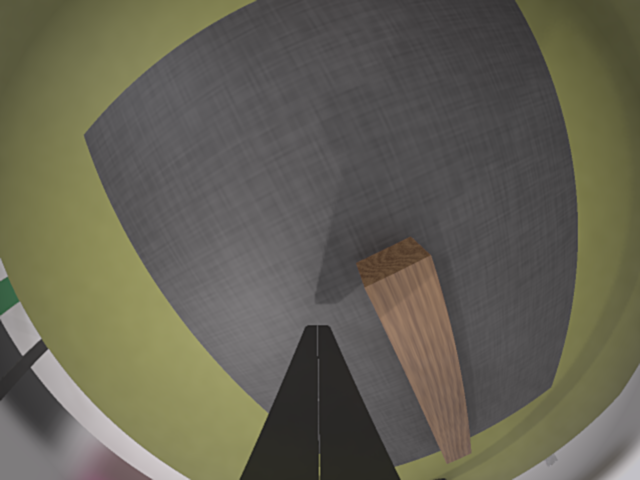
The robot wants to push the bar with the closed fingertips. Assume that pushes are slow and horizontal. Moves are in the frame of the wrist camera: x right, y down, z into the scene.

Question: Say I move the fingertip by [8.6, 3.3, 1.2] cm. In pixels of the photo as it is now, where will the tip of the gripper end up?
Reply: [460, 361]

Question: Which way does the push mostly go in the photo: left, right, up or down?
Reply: right

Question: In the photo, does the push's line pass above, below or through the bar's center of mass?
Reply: Above it

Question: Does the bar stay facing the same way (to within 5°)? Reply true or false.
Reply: false

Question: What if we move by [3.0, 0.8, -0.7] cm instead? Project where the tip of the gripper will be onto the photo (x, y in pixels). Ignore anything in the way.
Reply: [383, 346]

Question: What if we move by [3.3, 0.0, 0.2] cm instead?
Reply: [385, 324]

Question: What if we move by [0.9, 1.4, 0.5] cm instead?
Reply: [336, 349]
